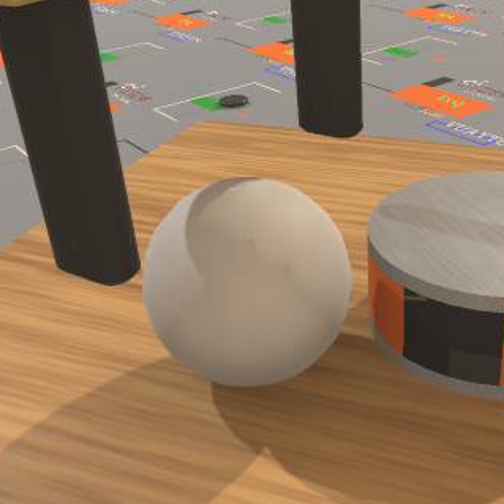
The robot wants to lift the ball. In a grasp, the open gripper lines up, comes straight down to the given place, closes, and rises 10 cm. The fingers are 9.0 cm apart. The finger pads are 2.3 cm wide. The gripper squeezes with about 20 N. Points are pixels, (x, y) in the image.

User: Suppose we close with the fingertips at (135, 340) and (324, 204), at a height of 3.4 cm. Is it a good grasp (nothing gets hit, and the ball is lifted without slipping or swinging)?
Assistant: Yes
